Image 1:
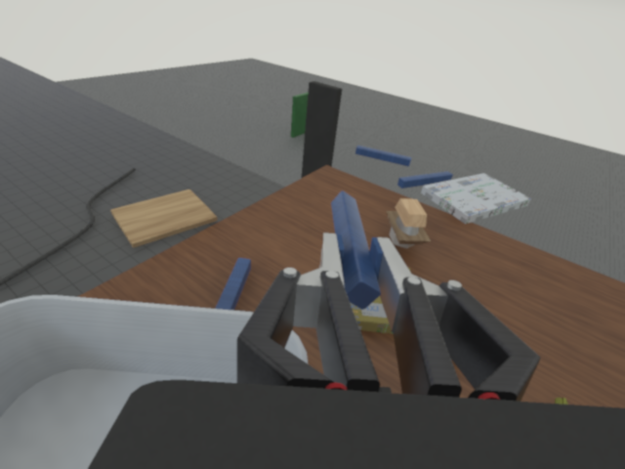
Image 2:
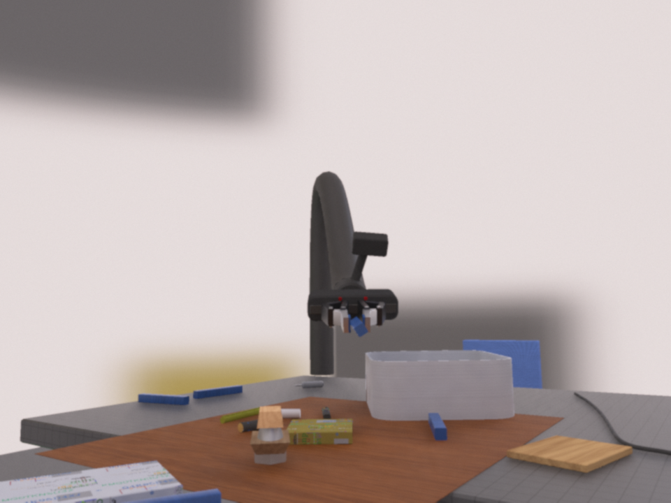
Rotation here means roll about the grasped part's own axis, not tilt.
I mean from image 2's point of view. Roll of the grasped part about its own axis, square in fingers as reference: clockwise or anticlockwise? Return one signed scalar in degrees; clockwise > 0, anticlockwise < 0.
-32
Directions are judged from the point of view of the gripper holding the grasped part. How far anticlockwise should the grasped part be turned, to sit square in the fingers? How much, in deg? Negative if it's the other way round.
32
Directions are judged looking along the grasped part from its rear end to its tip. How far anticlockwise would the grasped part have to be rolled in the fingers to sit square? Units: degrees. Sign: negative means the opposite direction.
32
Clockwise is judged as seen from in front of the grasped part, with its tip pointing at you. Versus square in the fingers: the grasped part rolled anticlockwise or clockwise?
anticlockwise
